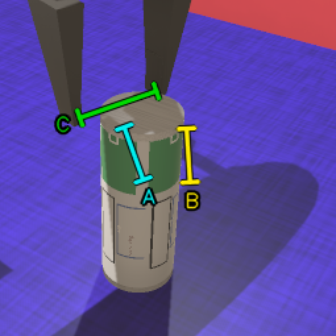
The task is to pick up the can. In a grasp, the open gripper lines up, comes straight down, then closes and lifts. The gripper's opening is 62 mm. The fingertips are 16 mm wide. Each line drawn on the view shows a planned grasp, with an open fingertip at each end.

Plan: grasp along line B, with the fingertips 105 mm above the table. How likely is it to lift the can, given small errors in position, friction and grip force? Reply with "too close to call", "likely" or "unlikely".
unlikely
